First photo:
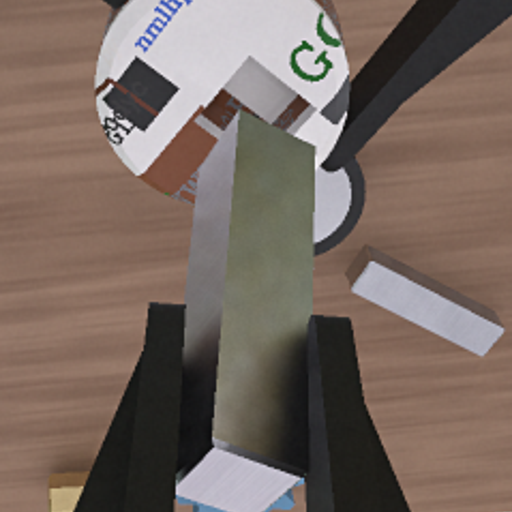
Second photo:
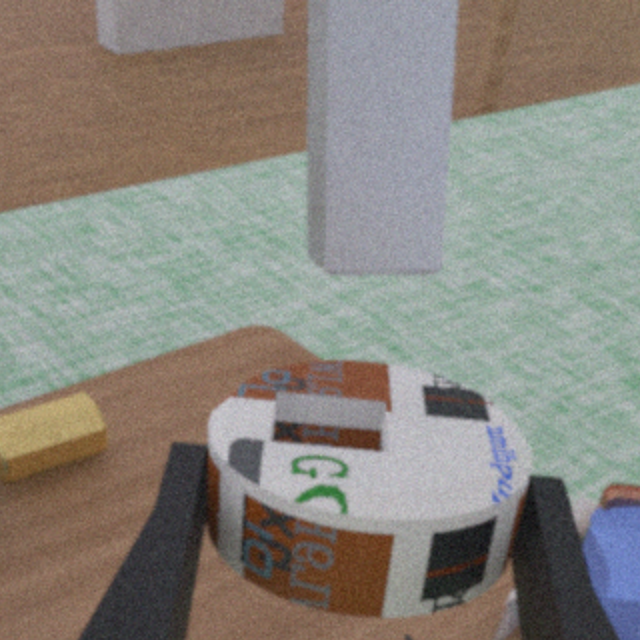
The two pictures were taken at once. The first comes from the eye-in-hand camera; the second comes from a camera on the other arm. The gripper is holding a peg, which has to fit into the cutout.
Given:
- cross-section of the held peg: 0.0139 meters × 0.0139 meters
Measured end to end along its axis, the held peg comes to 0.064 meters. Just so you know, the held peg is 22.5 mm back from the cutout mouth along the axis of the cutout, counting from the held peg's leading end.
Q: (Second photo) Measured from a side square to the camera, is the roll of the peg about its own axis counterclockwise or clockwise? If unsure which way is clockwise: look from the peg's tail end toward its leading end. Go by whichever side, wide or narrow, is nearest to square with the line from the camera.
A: Counterclockwise
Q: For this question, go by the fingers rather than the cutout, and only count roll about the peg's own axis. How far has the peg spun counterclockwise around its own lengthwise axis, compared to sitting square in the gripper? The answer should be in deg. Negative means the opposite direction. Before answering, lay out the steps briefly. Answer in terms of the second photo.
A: Across its leading end, its midline runs from (321, 268) to (420, 268)
Square in the fingers, that would run from (329, 271) to (411, 265)
So it's rolled about 23° clockwise
Final answer: -23
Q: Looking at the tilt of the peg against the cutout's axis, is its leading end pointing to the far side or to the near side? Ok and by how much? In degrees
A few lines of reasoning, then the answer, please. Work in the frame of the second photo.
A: If it were straight, the peg would be seen about 73° from end-on
It's seen about 83° from end-on
Its tail end leans 83 - 73 = 10° to the far side, so its leading end points to the near side
Final answer: Near side, 10 deg
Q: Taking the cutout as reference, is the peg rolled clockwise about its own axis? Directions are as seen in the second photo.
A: No
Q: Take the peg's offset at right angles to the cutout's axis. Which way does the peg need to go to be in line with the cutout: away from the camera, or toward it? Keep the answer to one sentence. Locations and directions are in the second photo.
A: It needs to go away from the camera.
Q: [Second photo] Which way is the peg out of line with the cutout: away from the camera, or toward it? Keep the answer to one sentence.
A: It is out of line toward the camera.
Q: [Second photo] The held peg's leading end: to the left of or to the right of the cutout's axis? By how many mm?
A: Right, 3.1 mm
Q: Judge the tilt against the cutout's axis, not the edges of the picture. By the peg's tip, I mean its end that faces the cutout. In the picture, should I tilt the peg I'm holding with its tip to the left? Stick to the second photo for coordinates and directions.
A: Yes
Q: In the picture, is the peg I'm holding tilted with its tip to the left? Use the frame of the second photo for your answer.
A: No
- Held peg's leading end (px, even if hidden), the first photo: (256, 154)
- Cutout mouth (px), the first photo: (255, 115)
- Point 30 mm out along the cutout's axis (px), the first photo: (257, 204)
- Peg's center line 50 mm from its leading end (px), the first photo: (240, 400)
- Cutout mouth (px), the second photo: (330, 420)
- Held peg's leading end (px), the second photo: (371, 268)
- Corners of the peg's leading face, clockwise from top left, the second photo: (313, 262), (408, 262), (433, 275), (330, 275)
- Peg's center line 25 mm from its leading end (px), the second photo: (378, 34)
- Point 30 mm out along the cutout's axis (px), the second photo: (353, 194)
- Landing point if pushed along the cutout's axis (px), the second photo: (351, 434)
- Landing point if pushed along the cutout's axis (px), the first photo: (254, 91)
